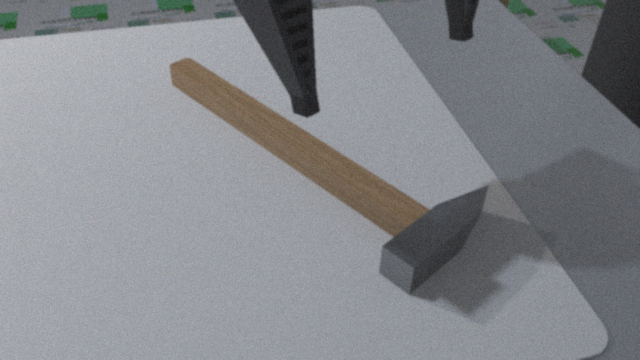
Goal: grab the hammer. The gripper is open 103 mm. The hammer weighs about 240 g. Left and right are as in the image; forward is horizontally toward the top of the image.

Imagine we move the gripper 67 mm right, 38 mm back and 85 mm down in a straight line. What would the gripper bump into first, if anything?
The hammer
